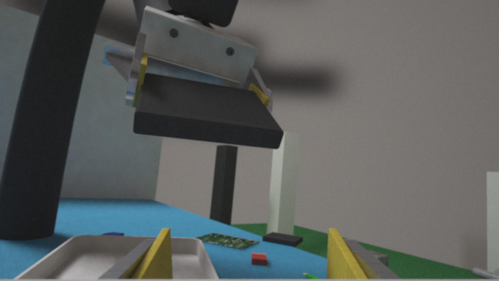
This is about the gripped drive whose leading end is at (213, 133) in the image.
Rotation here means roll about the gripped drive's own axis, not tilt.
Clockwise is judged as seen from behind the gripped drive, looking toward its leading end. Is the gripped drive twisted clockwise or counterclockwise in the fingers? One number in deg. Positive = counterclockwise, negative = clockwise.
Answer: -6
